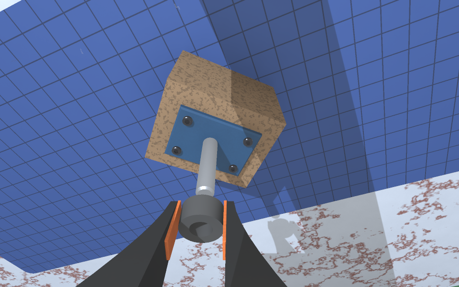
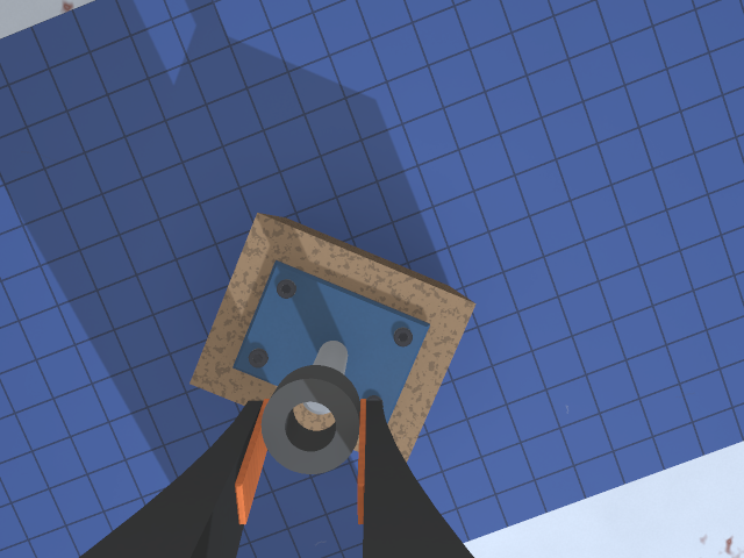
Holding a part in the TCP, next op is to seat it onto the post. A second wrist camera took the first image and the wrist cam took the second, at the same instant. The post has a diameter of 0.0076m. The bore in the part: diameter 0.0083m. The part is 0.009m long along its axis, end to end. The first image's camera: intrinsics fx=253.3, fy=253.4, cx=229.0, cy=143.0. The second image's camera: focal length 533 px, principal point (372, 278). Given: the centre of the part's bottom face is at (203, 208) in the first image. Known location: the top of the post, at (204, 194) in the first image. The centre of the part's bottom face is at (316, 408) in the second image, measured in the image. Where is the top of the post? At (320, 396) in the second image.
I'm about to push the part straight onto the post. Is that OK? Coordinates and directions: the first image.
Yes. It's lined up and straight, so push it straight on.
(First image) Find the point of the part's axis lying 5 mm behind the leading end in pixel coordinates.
(202, 219)
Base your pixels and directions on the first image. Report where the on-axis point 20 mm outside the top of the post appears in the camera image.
(200, 238)
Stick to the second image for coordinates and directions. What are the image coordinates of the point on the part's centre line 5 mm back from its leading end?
(313, 417)
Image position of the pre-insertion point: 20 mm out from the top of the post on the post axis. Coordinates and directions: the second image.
(307, 436)
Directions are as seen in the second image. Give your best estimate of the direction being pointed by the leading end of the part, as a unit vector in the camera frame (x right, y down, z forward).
[0.00, -0.08, 1.00]
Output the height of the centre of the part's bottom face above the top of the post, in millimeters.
7.1 mm
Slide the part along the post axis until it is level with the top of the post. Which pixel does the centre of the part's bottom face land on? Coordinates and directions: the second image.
(320, 396)
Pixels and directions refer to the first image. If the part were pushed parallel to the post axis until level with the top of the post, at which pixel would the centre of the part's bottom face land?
(204, 194)
